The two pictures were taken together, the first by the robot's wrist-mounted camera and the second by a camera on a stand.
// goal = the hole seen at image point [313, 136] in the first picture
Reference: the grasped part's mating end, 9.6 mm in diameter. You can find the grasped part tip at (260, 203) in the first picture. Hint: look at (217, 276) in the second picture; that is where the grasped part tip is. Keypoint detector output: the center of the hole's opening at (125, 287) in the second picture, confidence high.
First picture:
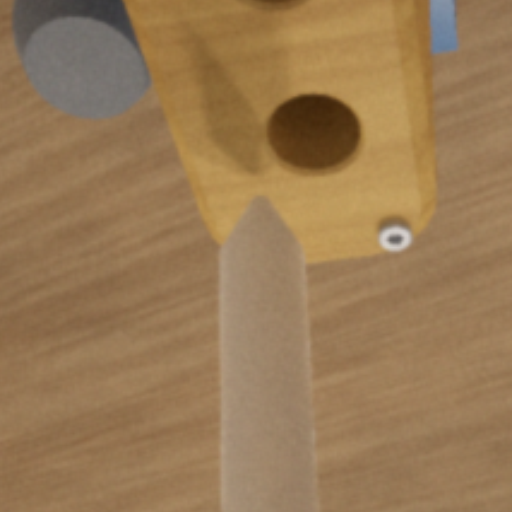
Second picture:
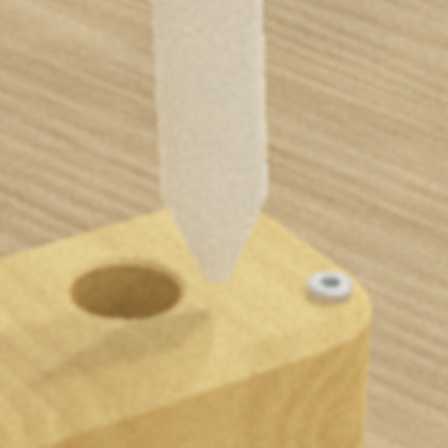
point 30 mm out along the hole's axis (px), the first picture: (308, 352)
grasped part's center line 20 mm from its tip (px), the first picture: (264, 336)
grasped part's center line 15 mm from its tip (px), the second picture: (212, 129)
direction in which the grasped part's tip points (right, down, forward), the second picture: [0.05, 0.89, 0.46]
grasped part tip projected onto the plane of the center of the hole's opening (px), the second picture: (216, 306)
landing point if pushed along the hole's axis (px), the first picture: (261, 182)

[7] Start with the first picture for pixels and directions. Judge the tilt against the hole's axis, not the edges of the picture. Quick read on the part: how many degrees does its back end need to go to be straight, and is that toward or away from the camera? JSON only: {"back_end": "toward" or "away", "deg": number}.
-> {"back_end": "away", "deg": 3}

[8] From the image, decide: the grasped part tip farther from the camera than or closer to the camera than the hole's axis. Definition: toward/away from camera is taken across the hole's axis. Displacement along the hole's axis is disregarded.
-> farther

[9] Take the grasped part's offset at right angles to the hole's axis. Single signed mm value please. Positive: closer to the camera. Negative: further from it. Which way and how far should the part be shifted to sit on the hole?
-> 7.0

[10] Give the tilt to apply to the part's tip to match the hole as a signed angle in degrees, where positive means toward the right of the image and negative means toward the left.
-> +3°

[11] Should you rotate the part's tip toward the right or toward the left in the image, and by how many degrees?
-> Toward the right, 3°
